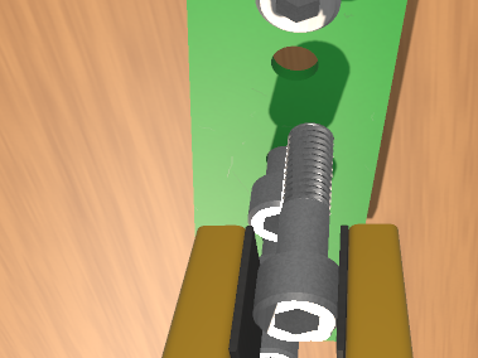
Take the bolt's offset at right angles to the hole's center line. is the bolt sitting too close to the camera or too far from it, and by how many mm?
too far from the camera, 3.2 mm
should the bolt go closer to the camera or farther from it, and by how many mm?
closer to the camera, 3.2 mm
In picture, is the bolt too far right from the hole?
Yes
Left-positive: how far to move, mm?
3.0 mm
